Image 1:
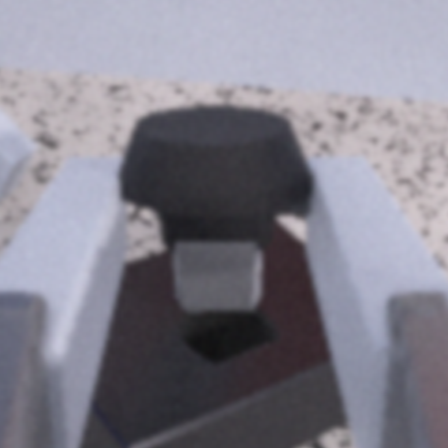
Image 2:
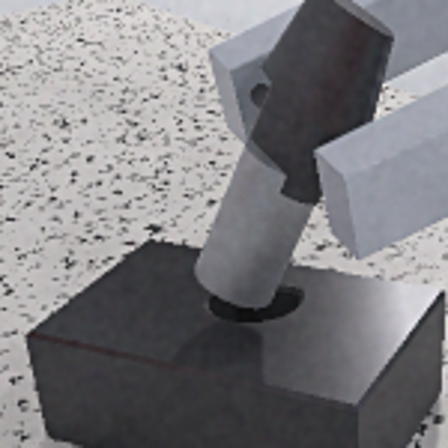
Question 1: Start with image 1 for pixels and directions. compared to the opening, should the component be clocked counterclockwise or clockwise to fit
counterclockwise
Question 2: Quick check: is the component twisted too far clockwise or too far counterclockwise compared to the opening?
clockwise
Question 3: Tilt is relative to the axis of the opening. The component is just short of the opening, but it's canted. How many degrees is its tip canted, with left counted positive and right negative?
-6°
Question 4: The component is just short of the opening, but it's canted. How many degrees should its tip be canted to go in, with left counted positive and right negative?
+6°
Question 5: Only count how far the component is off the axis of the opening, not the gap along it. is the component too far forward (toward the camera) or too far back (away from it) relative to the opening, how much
too far back, 4.9 mm
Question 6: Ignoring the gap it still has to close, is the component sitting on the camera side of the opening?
No
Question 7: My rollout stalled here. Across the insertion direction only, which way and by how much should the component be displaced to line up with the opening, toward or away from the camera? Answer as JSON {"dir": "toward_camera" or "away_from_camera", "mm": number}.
{"dir": "toward_camera", "mm": 4.9}
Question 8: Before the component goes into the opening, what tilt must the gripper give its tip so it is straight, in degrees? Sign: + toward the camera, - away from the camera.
+25°
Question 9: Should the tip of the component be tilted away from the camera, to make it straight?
No
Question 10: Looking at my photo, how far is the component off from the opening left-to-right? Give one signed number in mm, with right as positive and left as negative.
-3.7 mm
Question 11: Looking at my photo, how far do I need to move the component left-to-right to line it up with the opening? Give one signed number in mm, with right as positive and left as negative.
+3.7 mm
